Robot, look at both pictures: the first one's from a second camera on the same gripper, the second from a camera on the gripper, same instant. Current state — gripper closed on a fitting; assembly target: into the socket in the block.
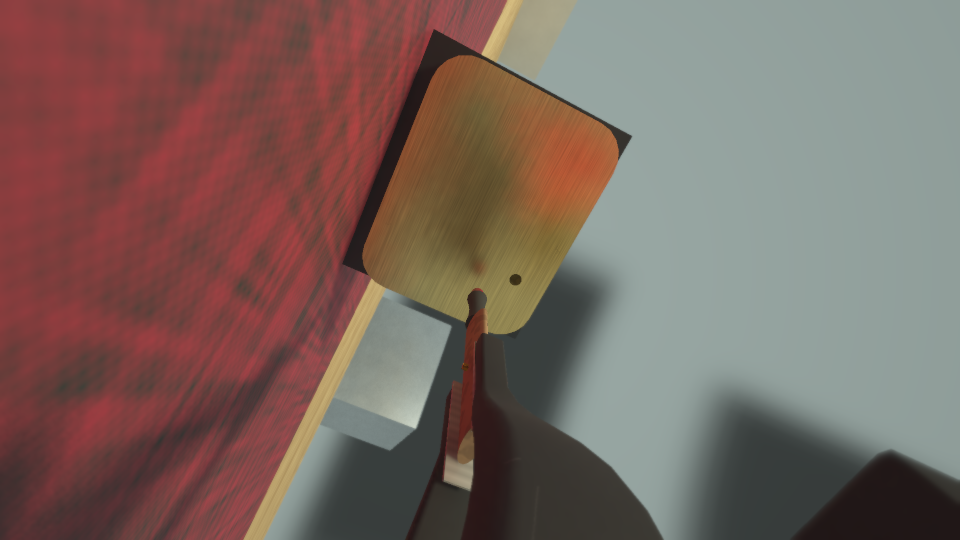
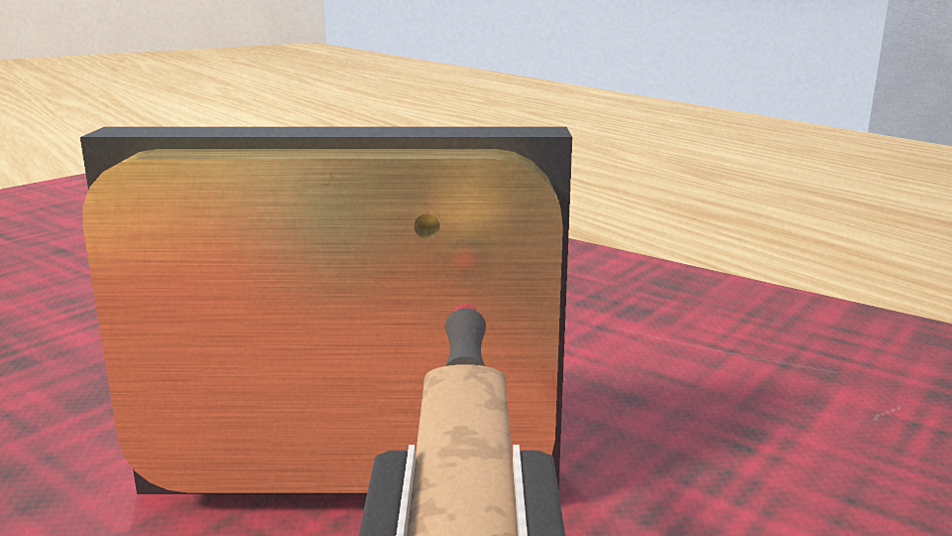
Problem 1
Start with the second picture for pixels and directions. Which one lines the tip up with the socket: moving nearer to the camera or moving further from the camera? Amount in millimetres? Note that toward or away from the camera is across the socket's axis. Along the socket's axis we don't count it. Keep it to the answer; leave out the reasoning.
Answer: Nearer, 10.4 mm
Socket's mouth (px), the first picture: [515, 279]
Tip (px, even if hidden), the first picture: [477, 292]
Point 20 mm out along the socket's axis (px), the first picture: [521, 304]
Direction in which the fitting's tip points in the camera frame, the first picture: [0.00, -0.34, 0.94]
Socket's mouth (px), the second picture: [426, 226]
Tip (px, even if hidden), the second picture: [465, 312]
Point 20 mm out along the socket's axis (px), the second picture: [418, 268]
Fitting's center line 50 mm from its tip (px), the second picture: [463, 509]
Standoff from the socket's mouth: 8.8 mm
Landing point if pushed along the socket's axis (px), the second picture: [466, 291]
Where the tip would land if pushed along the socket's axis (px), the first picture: [477, 282]
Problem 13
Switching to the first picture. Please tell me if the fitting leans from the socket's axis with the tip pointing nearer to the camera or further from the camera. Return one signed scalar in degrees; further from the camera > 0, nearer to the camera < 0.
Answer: 0
